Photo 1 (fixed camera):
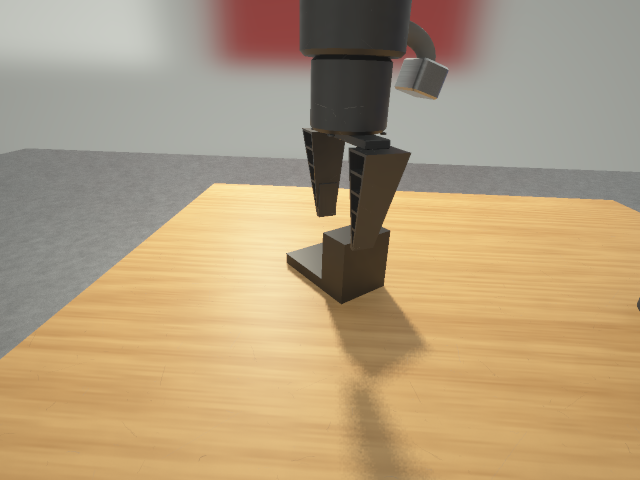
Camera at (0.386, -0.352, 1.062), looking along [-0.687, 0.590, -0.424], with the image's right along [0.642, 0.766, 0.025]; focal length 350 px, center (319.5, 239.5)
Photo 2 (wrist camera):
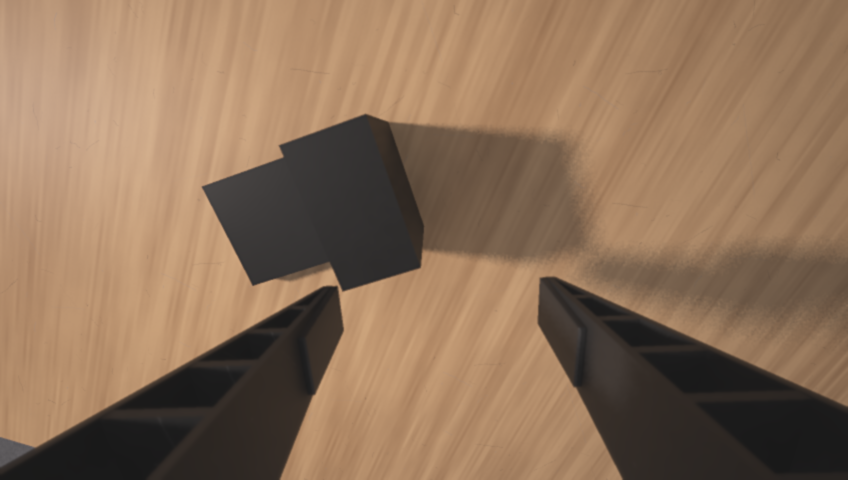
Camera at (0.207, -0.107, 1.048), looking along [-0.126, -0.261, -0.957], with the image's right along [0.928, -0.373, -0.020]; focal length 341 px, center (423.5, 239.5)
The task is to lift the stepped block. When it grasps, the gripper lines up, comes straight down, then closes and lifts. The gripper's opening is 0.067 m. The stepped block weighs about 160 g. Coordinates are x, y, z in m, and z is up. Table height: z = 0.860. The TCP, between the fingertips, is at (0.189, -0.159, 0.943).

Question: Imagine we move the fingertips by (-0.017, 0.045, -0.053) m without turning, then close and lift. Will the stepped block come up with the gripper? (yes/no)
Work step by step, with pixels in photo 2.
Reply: Open fingertips: (295, 184) and (439, 177)
Their height above the table: 0.030 m
Way in: clear.
The fingers overlap it by 0.035 m from their tips.
Width at the pads: 0.038 m
Once gripped, the pads press on it about 10° from head-on.
Weight: about 160 g
Center of mass: (343, 202), 0.016 m horizontally from the middle of where it's gripped
The pads can hold that.
Answer: yes

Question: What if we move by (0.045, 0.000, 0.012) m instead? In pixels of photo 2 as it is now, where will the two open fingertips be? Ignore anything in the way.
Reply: (468, 278) and (703, 268)

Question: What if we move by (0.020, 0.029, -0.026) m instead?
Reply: (372, 196) and (546, 187)

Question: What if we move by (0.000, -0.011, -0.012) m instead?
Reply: (361, 317) and (536, 310)

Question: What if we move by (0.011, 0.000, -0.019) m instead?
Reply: (377, 276) and (550, 269)

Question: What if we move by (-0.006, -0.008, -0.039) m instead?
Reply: (359, 285) and (505, 279)

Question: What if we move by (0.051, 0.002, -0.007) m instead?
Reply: (478, 244) and (678, 235)

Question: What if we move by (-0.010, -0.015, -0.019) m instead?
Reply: (347, 324) and (511, 318)

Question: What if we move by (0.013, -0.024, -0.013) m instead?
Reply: (404, 333) and (577, 327)
